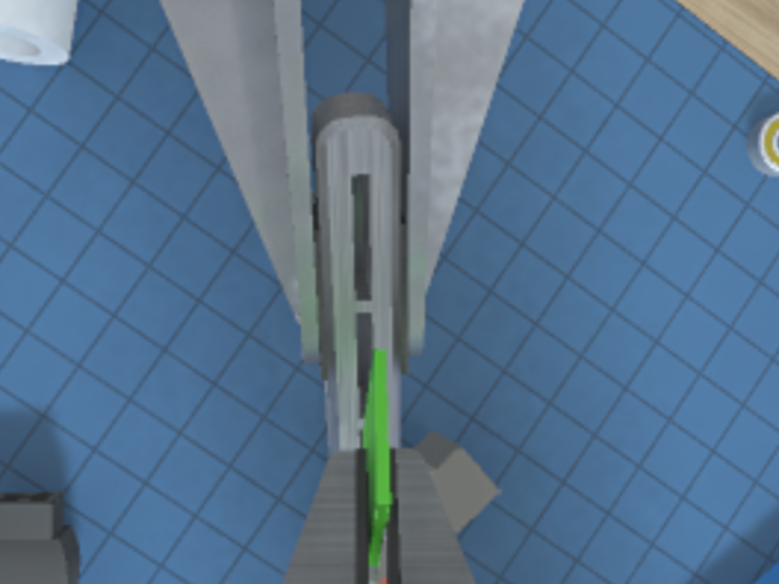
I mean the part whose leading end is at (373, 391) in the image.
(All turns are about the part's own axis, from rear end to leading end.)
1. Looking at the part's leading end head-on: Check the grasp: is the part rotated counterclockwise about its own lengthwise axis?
yes
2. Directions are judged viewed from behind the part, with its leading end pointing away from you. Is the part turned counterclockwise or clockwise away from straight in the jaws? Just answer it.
clockwise
